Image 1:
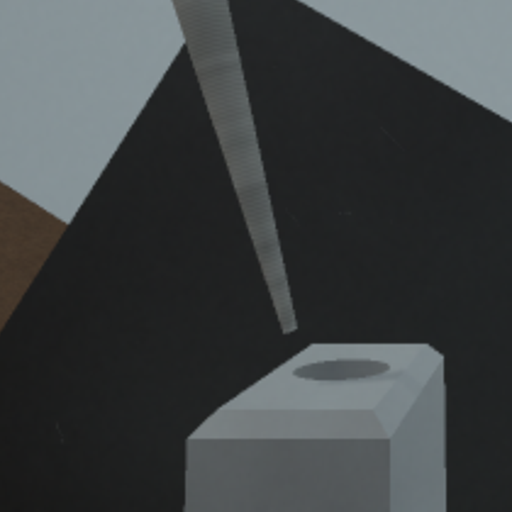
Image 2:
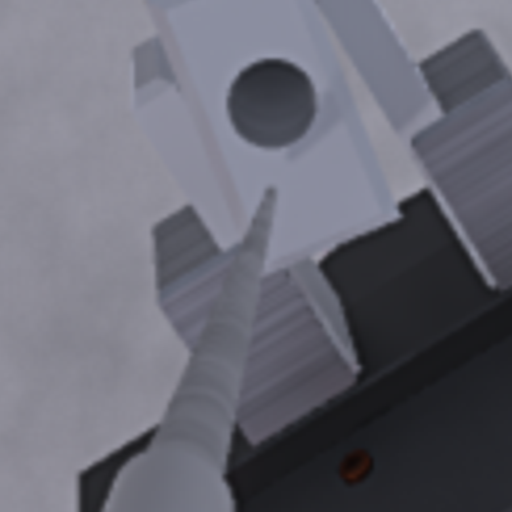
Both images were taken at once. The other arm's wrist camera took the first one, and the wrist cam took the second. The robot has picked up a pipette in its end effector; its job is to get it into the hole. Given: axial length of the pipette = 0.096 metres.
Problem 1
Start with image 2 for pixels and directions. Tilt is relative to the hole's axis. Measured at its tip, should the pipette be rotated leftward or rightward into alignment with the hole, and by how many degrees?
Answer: Leftward, 14°

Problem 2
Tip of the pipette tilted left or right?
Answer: Right

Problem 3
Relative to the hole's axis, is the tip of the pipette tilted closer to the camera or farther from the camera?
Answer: closer

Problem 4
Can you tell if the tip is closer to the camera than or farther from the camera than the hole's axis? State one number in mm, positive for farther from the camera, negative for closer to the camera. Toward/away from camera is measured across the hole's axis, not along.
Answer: 8.6

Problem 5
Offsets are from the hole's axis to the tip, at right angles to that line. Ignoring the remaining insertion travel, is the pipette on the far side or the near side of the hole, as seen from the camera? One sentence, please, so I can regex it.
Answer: It is on the far side.
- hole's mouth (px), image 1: (341, 369)
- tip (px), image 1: (290, 330)
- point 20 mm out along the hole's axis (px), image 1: (342, 186)
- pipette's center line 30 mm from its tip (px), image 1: (215, 54)
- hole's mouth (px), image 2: (272, 103)
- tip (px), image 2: (272, 192)
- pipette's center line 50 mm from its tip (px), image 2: (177, 486)
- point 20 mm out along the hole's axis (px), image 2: (281, 151)
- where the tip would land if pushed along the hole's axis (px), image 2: (269, 177)
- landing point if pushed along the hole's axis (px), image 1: (289, 386)

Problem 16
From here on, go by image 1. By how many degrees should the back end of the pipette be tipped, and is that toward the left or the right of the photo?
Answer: 16°, toward the right.

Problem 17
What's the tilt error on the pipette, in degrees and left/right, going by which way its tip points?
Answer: 16° right
